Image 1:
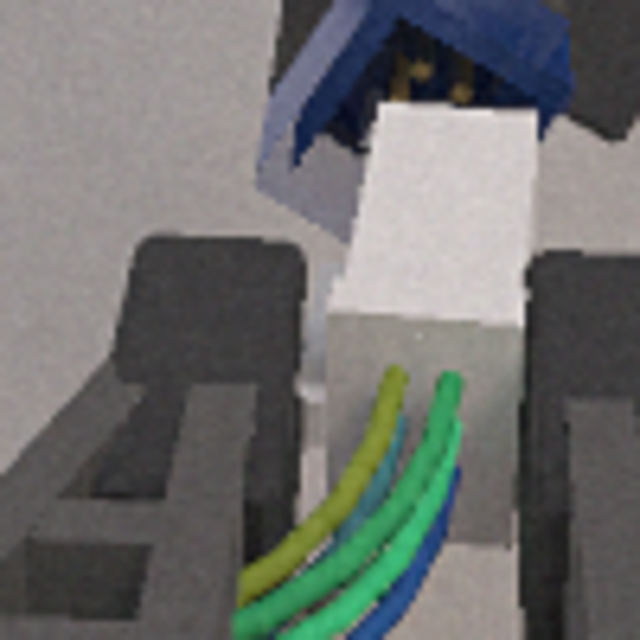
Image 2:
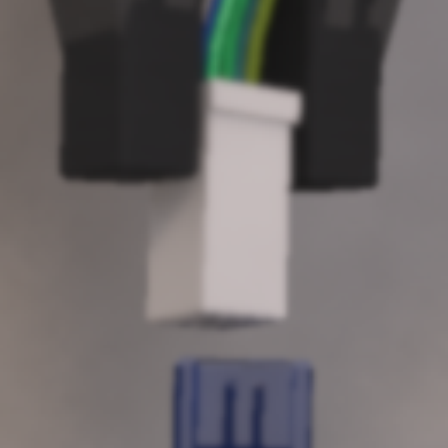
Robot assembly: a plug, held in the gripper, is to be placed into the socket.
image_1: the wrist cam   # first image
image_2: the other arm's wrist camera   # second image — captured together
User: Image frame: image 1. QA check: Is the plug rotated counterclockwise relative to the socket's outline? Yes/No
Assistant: Yes
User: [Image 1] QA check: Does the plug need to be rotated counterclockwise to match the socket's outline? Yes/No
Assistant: No
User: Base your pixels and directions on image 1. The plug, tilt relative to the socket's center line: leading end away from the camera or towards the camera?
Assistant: Towards
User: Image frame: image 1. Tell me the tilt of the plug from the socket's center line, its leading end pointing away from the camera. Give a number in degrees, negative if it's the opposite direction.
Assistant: -7
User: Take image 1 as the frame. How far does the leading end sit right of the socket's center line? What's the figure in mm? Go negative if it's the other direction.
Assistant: 1.9
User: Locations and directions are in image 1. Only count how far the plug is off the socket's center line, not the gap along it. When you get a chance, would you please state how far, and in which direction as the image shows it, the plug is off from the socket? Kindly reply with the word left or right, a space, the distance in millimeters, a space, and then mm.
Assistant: right 1.9 mm
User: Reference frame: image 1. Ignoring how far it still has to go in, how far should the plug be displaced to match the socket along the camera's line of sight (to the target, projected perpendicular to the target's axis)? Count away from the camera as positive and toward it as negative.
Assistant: -1.1 mm
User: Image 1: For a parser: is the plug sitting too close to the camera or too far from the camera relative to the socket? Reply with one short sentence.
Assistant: It is too far from the camera.
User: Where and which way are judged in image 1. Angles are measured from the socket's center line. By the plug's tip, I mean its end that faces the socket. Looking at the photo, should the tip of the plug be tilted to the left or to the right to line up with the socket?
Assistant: To the left.
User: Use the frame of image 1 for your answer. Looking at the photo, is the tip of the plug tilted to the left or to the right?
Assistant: To the right.
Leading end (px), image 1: [456, 192]
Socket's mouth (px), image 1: [412, 138]
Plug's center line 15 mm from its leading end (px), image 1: [424, 414]
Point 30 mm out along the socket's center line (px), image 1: [397, 532]
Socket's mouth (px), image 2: [244, 362]
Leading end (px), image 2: [214, 322]
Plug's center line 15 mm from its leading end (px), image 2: [220, 115]
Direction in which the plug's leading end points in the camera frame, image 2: [-0.03, 0.99, -0.14]
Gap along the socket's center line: 2.7 mm
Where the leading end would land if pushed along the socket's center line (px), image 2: [213, 361]
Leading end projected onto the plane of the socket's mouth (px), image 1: [456, 163]
